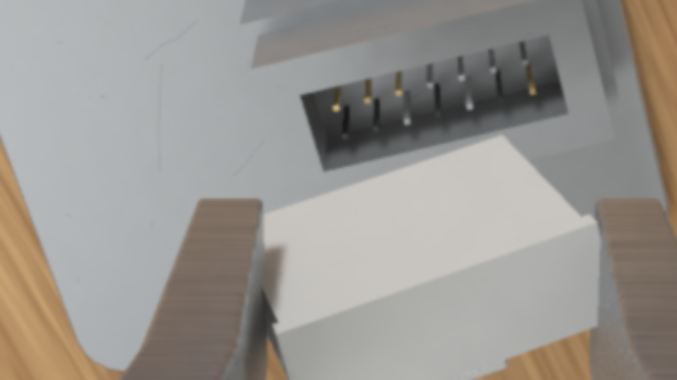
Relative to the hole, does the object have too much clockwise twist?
Yes.

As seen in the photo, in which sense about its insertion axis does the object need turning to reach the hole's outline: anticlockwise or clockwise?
anticlockwise

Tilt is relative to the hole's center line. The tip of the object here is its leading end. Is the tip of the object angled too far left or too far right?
Too far left

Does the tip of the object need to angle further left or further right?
Further right

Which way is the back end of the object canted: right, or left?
It's canted right.

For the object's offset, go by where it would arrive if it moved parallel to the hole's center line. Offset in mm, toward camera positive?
-1.4 mm

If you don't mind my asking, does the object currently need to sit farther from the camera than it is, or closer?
closer

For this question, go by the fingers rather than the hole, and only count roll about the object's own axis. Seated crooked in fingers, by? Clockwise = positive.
-12.8°

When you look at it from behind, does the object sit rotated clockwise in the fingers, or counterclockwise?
counterclockwise

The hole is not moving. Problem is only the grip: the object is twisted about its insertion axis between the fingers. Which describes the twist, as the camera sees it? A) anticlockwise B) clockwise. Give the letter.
A

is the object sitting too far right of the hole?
no

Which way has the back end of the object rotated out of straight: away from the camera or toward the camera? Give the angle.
Toward the camera, 3.9°

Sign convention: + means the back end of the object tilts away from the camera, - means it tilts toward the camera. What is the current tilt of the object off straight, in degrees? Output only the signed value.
-3.9
